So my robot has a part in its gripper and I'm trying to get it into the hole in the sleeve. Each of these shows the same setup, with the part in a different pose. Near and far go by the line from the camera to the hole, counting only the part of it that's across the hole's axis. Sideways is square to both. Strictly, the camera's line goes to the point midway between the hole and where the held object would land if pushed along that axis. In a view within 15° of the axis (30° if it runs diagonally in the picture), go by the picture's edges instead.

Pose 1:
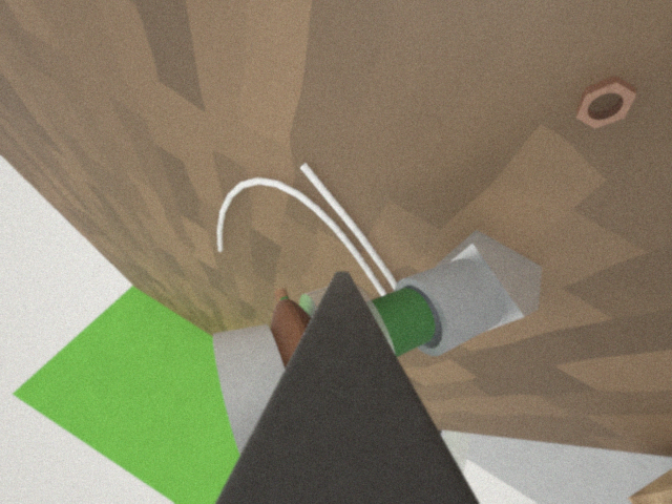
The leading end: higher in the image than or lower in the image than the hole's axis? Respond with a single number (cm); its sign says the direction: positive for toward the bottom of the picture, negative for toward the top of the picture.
-0.1
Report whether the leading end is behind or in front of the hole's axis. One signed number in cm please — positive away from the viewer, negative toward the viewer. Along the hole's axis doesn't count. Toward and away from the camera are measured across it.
-0.2
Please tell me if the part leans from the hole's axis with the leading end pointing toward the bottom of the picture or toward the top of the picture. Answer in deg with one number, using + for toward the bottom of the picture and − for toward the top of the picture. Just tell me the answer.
0
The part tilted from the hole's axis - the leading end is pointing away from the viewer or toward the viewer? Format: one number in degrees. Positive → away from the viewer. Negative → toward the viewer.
0
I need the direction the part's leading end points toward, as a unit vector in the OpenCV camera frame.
[0.89, -0.25, 0.39]

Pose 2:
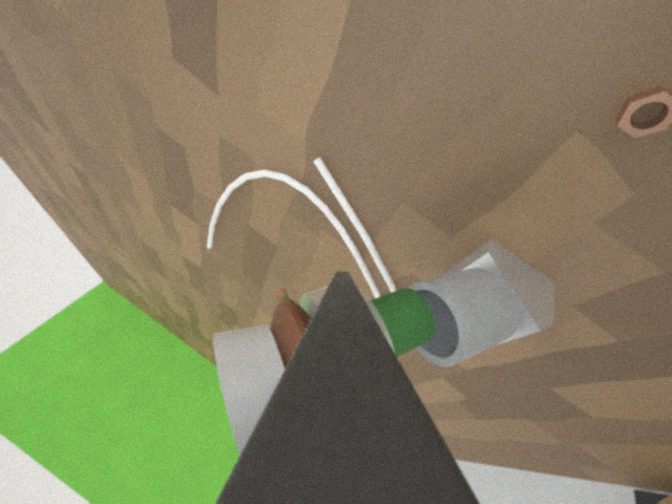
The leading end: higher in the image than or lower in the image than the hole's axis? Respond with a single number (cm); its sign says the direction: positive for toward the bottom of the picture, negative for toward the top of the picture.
-0.5
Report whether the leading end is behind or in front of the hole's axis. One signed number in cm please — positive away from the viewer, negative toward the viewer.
0.4
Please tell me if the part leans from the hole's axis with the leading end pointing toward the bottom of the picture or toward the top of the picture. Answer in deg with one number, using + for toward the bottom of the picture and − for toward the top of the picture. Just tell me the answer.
-4
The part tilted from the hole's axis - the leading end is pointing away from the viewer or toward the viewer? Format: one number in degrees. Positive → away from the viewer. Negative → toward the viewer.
-6
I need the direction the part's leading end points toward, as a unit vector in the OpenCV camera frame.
[0.89, -0.25, 0.39]
